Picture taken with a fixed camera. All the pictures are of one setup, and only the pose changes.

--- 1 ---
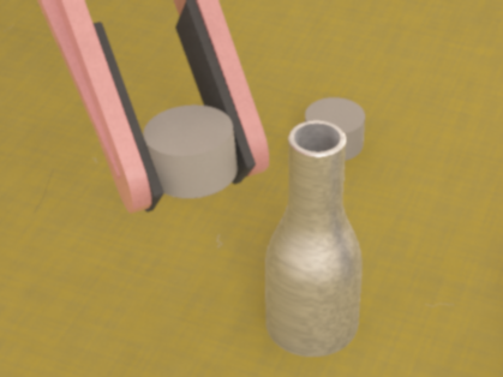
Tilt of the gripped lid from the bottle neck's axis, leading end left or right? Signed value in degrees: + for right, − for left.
3.0
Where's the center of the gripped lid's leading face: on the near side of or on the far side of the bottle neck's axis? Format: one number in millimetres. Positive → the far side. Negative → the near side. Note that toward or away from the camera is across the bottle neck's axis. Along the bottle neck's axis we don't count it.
-15
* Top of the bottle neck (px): (317, 137)

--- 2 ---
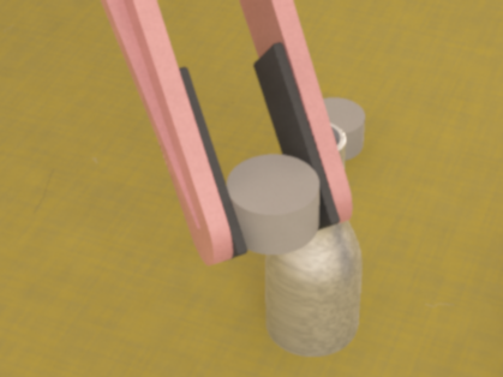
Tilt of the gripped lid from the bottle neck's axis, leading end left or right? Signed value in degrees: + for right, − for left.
0.5
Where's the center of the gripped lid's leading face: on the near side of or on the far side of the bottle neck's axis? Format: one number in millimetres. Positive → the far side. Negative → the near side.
-31
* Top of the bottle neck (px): (317, 137)

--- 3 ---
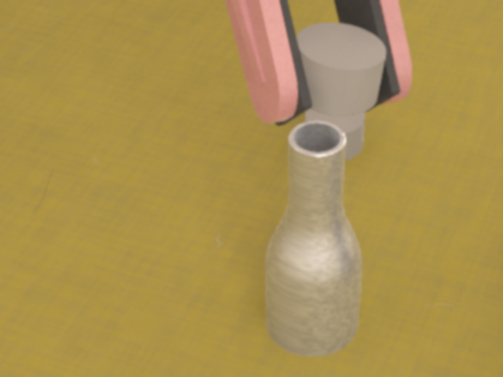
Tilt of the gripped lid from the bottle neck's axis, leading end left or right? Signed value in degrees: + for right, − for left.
-6.4
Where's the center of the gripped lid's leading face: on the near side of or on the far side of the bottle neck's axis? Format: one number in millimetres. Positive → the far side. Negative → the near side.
-7
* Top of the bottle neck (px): (317, 137)

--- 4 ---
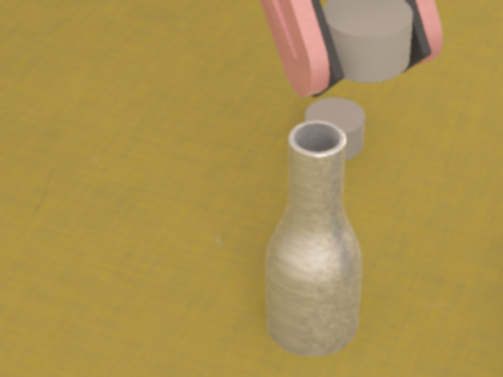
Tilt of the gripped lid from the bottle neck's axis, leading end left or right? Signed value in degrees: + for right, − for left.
1.0
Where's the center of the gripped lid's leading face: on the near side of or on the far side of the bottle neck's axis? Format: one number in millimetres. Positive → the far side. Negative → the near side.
1
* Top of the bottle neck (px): (317, 137)

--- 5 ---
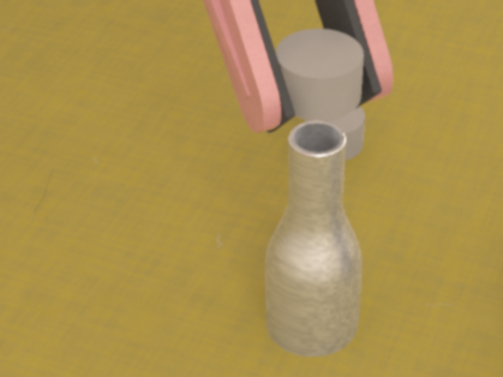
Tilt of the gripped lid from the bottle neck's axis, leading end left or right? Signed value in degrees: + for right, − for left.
0.0
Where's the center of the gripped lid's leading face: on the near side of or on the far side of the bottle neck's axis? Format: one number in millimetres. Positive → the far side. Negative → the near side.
0
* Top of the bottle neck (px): (317, 137)

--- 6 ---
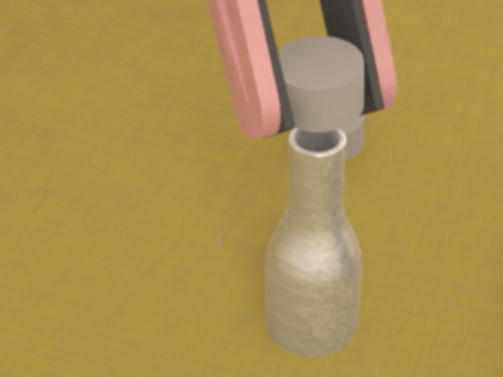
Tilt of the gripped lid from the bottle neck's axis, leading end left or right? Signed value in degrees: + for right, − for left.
3.1
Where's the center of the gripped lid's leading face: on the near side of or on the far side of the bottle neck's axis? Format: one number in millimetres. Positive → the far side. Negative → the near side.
-7
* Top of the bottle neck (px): (317, 137)

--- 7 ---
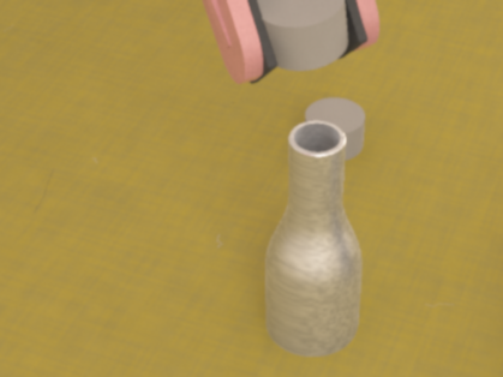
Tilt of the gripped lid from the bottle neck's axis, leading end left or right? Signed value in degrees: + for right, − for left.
6.5
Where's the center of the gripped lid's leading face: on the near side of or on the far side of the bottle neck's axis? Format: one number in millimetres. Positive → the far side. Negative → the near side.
3
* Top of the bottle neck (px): (317, 137)

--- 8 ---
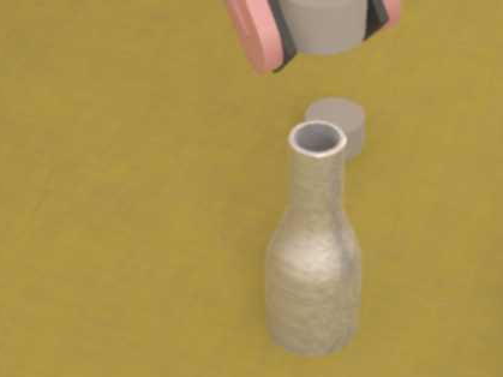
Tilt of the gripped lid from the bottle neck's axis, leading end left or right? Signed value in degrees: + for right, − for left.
0.1
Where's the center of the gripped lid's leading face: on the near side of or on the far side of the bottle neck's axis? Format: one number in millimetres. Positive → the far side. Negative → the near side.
0
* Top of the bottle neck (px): (317, 137)
